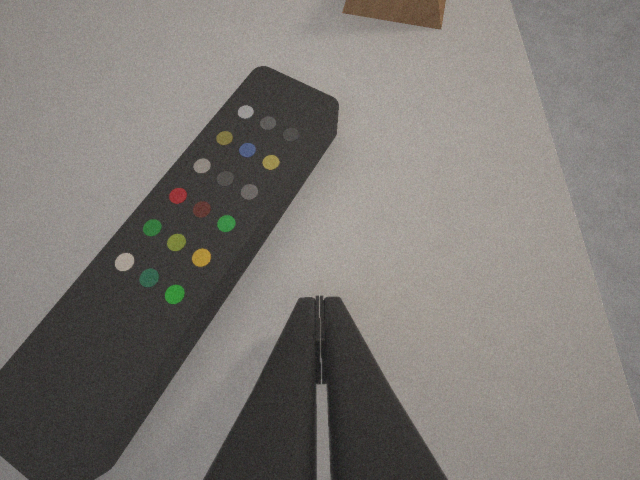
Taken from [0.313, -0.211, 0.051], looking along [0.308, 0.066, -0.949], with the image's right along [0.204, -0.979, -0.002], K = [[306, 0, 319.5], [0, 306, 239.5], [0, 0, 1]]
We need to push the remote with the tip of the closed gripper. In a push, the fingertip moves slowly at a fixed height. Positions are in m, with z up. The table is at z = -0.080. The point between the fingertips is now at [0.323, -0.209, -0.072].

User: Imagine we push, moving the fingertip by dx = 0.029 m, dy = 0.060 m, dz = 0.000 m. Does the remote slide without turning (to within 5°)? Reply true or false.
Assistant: false

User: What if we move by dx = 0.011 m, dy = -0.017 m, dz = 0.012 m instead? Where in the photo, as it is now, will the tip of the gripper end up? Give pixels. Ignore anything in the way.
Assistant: [371, 291]

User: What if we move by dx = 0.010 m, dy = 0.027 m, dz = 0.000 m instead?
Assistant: [260, 275]
